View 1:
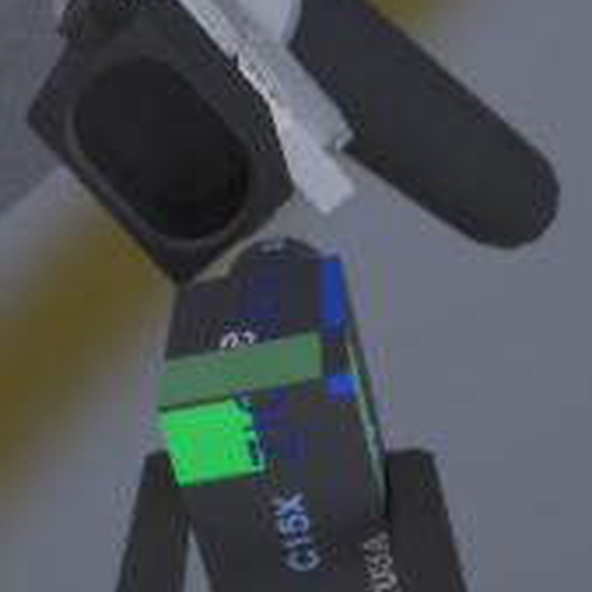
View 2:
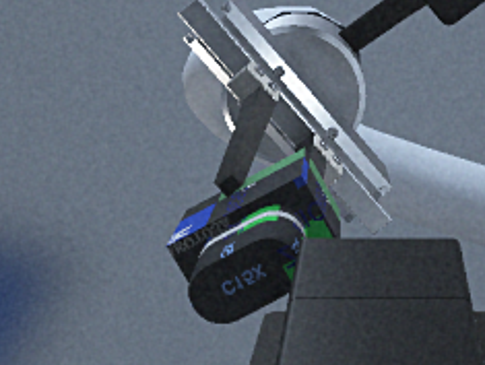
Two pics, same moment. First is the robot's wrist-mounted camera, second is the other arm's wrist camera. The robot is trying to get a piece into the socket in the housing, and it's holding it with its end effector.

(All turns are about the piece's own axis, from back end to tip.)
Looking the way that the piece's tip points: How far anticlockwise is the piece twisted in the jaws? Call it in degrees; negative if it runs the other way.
12

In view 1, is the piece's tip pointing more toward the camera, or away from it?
away

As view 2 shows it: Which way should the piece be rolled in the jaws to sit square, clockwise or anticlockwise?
anticlockwise

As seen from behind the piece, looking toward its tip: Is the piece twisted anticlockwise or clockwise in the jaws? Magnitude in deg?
12 degrees anticlockwise
